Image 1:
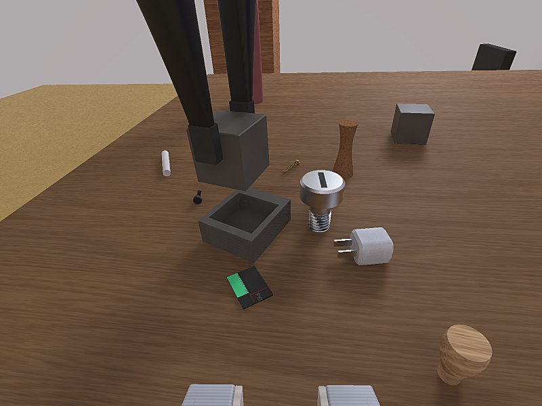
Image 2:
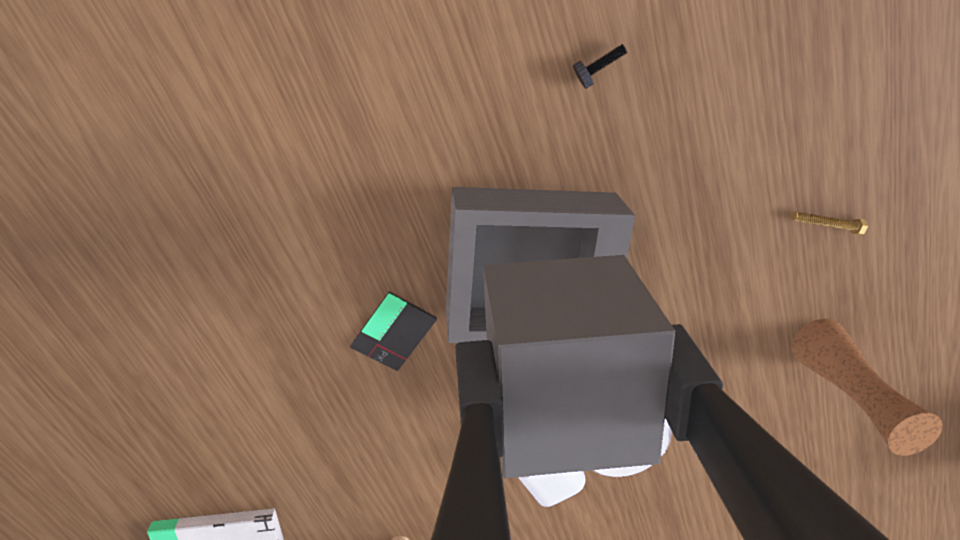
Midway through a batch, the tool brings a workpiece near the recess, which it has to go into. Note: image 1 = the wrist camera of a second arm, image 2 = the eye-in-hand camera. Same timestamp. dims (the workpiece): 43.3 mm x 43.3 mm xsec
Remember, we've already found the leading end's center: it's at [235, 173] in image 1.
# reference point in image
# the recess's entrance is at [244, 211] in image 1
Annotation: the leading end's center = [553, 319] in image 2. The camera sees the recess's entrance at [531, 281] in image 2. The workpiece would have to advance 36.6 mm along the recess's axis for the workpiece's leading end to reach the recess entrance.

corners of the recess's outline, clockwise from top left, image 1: [208, 217], [238, 192], [279, 204], [251, 233]
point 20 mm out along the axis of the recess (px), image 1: [242, 192]
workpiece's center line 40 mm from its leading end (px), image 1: [228, 127]
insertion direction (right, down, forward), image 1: [0.04, 0.82, 0.57]
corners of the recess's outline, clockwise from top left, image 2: [476, 224], [599, 228], [581, 332], [468, 331]
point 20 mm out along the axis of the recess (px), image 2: [541, 308]
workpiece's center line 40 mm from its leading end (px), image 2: [580, 398]
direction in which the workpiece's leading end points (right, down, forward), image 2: [-0.08, -0.45, 0.89]
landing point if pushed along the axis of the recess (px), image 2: [533, 268]
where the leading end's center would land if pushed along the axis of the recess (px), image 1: [239, 209]
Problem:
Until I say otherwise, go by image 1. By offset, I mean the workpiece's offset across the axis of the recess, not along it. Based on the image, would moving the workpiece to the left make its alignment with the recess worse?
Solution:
Yes
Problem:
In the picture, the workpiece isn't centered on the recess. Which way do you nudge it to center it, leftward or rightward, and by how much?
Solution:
Rightward, 4 mm
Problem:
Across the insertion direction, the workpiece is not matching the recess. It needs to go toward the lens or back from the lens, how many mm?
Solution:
Toward the lens, 4 mm.
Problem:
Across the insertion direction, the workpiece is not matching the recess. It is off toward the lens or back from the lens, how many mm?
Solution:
Back from the lens, 4 mm.
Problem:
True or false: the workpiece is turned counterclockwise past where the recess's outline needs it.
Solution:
True
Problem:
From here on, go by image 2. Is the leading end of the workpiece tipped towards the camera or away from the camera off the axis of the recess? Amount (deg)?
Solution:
away, 0.9°
